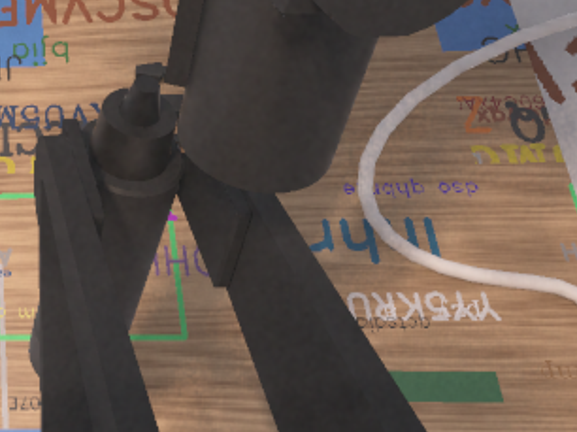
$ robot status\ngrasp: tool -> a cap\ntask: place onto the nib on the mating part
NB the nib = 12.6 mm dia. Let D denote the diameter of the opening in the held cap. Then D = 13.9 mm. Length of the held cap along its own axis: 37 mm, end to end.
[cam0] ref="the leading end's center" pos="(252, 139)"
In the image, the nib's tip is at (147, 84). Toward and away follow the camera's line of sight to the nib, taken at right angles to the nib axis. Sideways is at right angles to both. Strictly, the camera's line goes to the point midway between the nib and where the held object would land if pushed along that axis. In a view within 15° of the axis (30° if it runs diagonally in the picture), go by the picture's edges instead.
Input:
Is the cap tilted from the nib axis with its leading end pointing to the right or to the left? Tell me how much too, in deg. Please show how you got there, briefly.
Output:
Leading end at (252, 139)
10 mm back along its center line: (270, 75)
If it were straight, that would be at (278, 76)
The difference has a component of 7.4 px to the left
At about 9.8 px/mm, that's 7.4 / 9.8 = 0.8 mm
Its tail end leans asin(0.8 / 10) = 5° that way, so its leading end points to the right
=> Right, 5 deg
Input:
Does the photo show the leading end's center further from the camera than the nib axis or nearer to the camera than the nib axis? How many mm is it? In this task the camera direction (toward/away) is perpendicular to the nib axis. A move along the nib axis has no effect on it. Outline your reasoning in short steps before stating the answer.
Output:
Leading end at (252, 139), nib at (147, 84)
Gap along the axis ≈ 13.3 mm
Pushed straight on, it lands at (223, 211)
Its miss has a component of 97.3 px nearer to the camera
Scale that way ≈ 4.92 px/mm
Offset = 97.3 / 4.92 = 19.8 mm
=> Nearer, 19.8 mm
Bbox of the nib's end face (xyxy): [134, 75, 159, 92]
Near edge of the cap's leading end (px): (240, 190)
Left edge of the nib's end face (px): (134, 80)
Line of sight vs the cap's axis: 47 deg
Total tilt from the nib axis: 4 deg
